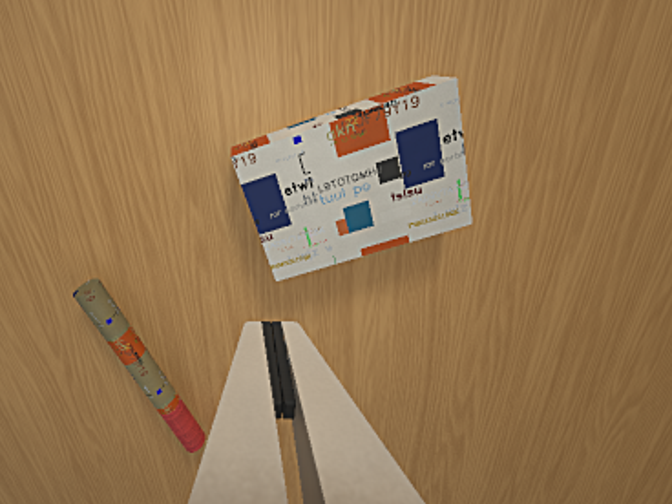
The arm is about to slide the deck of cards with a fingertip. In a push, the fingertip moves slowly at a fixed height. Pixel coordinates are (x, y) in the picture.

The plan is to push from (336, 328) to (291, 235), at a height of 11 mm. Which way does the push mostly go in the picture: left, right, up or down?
up

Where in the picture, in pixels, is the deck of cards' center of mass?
(349, 184)

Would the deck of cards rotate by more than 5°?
Yes.
